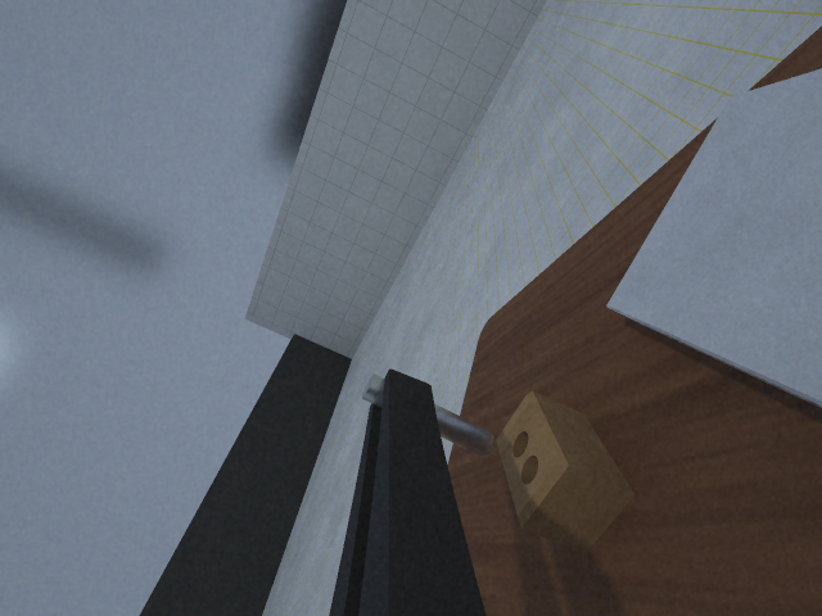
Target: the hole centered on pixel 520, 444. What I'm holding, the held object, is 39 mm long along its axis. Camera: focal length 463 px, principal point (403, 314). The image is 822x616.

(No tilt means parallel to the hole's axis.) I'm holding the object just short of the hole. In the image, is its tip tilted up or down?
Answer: Down
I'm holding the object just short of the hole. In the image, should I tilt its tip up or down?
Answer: Up
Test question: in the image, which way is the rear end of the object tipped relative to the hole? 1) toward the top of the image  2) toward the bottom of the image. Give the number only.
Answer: 1
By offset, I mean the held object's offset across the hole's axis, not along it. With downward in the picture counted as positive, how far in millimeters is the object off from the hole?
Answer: +3.8 mm
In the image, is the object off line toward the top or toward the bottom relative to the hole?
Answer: Toward the bottom
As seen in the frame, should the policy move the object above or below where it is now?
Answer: Above
